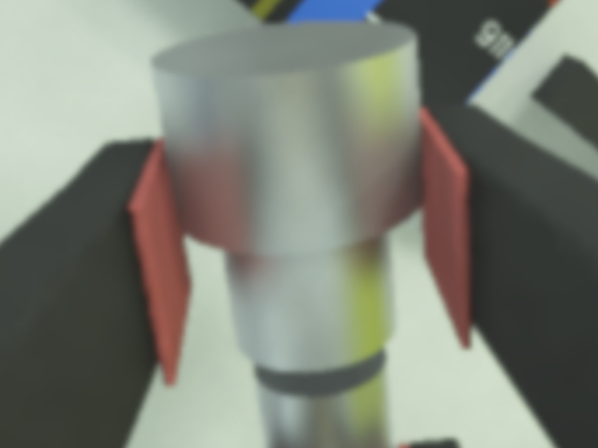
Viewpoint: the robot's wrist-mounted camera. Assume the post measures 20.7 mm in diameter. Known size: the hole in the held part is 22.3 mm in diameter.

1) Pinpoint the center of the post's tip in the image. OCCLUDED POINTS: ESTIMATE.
(320, 359)

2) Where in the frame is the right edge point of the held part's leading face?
(396, 319)

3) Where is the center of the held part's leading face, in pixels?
(316, 329)

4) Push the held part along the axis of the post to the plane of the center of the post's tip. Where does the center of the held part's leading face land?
(319, 350)

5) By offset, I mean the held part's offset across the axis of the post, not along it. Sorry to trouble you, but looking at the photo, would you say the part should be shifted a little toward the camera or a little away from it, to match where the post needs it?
toward

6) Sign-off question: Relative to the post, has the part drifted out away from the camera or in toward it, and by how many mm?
Out away from the camera, 2.7 mm

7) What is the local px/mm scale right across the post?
6.5

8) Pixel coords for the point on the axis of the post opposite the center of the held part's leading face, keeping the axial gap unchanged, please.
(317, 338)

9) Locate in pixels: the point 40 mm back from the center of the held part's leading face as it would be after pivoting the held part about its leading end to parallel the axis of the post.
(288, 73)

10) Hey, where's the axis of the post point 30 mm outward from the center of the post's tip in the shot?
(299, 175)
